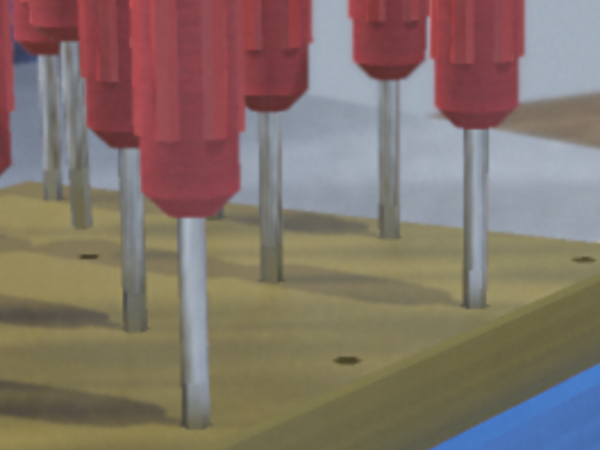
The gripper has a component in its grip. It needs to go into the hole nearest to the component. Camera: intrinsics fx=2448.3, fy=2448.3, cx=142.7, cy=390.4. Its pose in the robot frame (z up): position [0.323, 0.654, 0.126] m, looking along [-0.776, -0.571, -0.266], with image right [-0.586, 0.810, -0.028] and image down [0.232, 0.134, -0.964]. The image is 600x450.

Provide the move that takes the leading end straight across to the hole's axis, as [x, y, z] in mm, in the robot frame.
[-0.2, 1.1, 0.0]
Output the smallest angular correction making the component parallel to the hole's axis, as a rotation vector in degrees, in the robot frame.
[0, -3, 0]
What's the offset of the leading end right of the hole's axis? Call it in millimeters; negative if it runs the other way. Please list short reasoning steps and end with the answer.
Leading end at (82, 226), hole at (89, 256)
Gap along the axis ≈ 5.0 mm
Pushed straight in, it lands at (83, 256)
Its miss has a component of 5.9 px left
Scale that way ≈ 6.07 px/mm
Offset = 5.9 / 6.07 = 1.0 mm
=> -1.0
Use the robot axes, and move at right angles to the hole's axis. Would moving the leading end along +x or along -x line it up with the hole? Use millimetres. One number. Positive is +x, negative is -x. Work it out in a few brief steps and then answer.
Move right ≈ 1.0 mm, along [-0.61, 0.79, 0.00]
Move farther from the camera ≈ -0.5 mm, along [-0.79, -0.61, 0.00]
x: 1.0 × -0.61 + -0.5 × -0.79 = -0.2 mm
=> -0.2
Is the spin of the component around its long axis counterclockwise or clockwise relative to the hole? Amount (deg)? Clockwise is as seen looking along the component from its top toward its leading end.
Unclear from this view: probably between 37° clockwise and 13° counterclockwise. A closer look or another angle would help.
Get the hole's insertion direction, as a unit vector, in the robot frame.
[0.00, 0.00, -1.00]
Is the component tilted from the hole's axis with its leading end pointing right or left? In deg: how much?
right, 2°
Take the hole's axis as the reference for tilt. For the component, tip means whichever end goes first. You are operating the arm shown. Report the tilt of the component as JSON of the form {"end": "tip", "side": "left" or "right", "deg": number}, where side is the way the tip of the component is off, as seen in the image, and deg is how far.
{"end": "tip", "side": "right", "deg": 2}
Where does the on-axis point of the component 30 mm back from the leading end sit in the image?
(69, 45)
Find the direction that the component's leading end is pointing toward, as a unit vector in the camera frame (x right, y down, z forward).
[0.06, 0.95, 0.31]
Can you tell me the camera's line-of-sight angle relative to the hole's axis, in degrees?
78°
